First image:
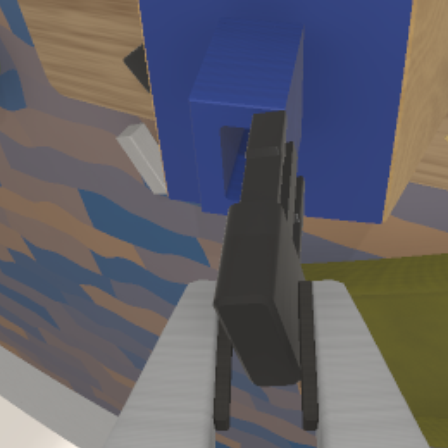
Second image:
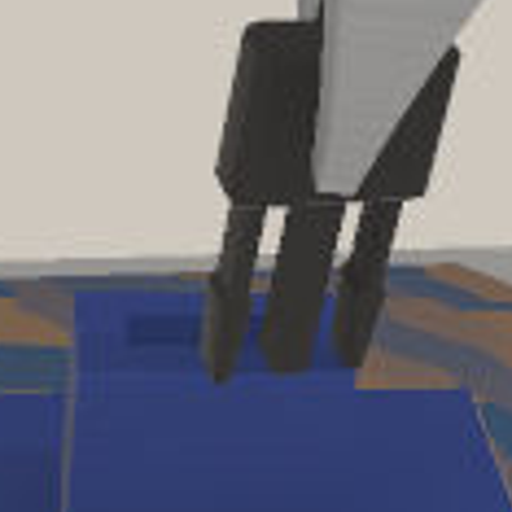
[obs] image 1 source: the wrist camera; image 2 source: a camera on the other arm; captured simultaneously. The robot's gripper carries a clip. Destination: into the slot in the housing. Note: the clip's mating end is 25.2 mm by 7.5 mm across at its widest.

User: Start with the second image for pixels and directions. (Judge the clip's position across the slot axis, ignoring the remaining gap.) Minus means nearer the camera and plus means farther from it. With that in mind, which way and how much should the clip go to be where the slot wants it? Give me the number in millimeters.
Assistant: +8 mm

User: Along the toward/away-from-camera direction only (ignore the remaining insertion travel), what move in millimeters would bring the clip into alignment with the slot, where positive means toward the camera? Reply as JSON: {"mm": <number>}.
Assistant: {"mm": -8}

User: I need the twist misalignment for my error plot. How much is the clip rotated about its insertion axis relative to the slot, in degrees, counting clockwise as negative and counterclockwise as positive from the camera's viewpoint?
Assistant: 13°

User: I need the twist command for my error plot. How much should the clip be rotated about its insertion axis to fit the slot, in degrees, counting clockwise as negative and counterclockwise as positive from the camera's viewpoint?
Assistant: -13°

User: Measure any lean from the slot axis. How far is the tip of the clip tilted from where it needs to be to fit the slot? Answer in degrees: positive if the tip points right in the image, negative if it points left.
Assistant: -5°

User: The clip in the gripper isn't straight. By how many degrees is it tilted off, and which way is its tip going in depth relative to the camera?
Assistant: 5°, tip away from the camera

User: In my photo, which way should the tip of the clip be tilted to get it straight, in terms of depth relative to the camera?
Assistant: Toward the camera

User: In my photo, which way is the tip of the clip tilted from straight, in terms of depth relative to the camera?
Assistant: Away from the camera

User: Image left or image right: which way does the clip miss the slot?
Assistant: Image right

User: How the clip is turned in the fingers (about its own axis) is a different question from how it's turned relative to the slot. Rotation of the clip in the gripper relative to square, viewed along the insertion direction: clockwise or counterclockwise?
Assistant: Counterclockwise

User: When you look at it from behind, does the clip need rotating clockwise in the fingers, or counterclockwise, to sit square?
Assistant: clockwise
